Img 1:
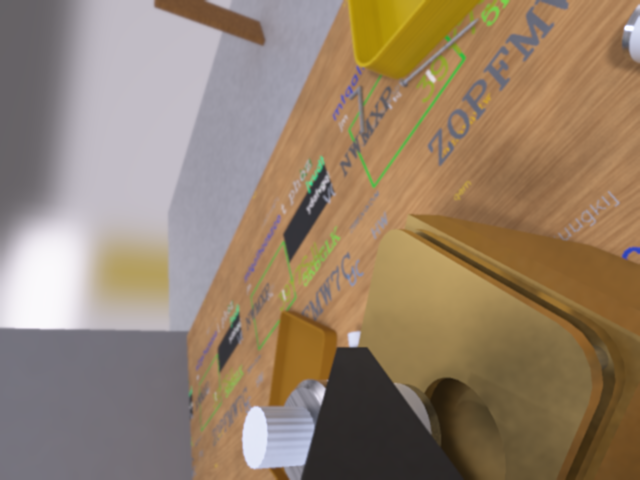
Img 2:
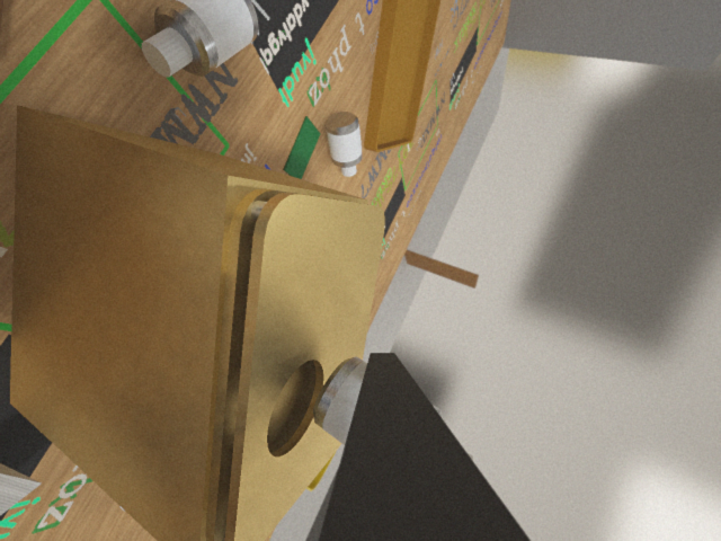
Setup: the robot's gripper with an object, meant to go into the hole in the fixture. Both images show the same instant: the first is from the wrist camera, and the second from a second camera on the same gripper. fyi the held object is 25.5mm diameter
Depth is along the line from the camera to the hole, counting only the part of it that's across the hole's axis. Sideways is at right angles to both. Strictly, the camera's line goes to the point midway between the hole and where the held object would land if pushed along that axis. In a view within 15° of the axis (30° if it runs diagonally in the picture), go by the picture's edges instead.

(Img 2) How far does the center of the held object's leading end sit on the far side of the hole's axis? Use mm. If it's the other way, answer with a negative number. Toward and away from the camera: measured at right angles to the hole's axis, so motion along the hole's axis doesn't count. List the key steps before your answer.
Img 2: leading end at (333, 386), hole at (298, 406)
Img 1: leading end at (410, 431), hole at (457, 438)
Let g be the gap along the axis, d the offset away from img 2's camera, and s the offset downward in img 2
s ≈ -10.1 mm
In img 2 it looks 8.0 mm out along the axis: 0.91 g + 0.42 d + 0.02 s = 8.0
In img 1 it looks -4.7 mm across the axis (down is positive): -1.0 d - 0.05 s = -4.7
Solving: g = 6.6 mm, d = 5.2 mm
So: 5.2

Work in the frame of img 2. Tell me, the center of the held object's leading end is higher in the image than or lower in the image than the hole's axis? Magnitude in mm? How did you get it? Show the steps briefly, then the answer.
Leading end at (333, 386), hole at (298, 406)
Gap along the axis ≈ 6.6 mm
Pushed straight in, it lands at (316, 379)
Its miss has a component of 31.7 px up in the image
Scale that way ≈ 3.15 px/mm
Offset = 31.7 / 3.15 = 10.1 mm
So: Higher, 10.1 mm

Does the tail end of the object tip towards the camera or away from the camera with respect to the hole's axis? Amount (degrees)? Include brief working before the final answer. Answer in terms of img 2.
Leading end at (333, 386)
10 mm back along its center line: (357, 402)
If it were straight, that would be at (359, 396)
The difference has a component of 1.0 px away from the camera
At about 0.87 px/mm, that's 1.0 / 0.87 = 1.1 mm
Its tail end leans asin(1.1 / 10) = 6° that way, so its leading end points towards the camera
So: Away, 6°

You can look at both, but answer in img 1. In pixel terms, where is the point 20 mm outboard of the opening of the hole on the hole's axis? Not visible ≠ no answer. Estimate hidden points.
(394, 455)

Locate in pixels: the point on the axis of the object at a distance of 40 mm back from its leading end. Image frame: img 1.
(286, 435)

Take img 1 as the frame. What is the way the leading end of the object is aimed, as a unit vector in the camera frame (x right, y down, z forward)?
[0.83, 0.20, 0.52]

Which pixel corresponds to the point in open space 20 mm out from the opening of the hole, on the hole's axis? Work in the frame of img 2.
(352, 430)

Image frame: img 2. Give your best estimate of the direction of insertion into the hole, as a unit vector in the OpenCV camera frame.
[-0.90, -0.22, 0.38]

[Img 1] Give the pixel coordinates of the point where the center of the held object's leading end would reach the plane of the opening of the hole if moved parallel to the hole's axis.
(429, 427)

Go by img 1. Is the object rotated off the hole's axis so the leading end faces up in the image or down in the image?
Down

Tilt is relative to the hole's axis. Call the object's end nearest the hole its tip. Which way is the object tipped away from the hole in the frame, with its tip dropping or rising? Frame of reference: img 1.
dropping
